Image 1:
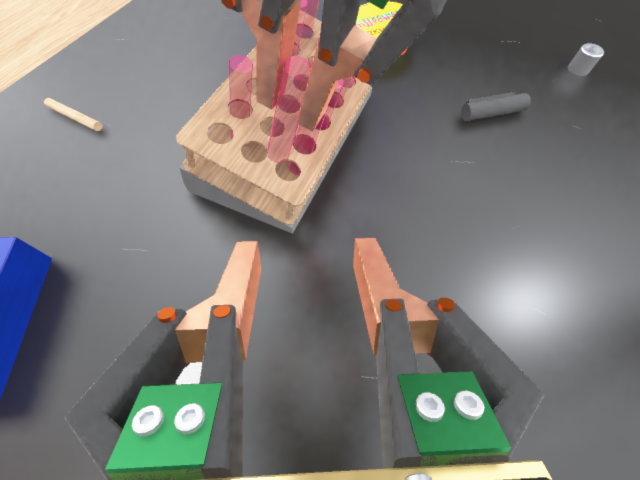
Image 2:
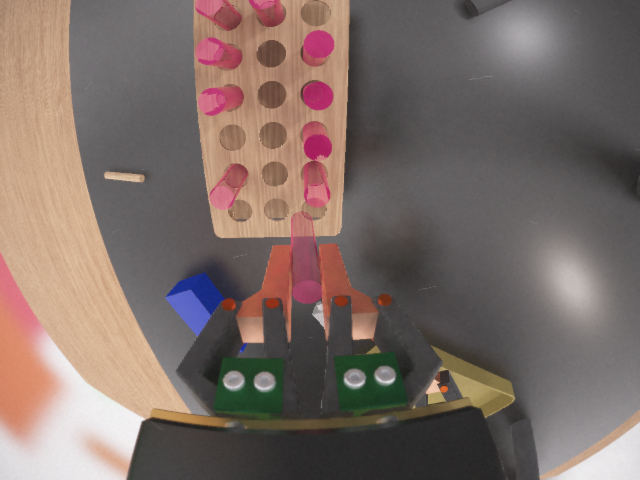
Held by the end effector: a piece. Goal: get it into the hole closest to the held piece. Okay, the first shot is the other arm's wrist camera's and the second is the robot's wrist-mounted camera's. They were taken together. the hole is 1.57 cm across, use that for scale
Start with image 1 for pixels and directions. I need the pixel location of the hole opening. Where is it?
[288, 170]
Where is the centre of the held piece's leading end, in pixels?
[277, 154]
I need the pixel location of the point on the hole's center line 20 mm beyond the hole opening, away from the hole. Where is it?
[293, 150]
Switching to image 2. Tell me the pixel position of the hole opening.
[314, 209]
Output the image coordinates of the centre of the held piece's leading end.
[301, 220]
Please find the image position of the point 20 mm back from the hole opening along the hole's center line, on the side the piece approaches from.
[315, 224]
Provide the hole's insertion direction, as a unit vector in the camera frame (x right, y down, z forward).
[-0.05, -0.53, 0.85]
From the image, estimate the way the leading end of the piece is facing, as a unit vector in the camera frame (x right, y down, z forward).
[-0.08, -0.54, 0.84]
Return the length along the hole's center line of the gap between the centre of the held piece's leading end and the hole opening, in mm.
11.5 mm
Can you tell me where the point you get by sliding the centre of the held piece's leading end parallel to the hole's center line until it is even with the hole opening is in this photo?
[301, 212]
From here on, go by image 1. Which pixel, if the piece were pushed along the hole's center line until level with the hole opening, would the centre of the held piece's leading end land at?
[275, 165]
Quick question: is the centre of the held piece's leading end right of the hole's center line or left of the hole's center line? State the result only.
Left
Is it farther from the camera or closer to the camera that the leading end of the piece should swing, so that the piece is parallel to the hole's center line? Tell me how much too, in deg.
Closer, 1 degree
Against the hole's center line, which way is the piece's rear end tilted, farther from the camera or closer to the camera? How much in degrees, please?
Closer, 1 degree
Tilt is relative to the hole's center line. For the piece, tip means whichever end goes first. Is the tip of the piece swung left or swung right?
It's swung left.
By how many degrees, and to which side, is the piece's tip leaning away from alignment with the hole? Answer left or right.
2 degrees, left
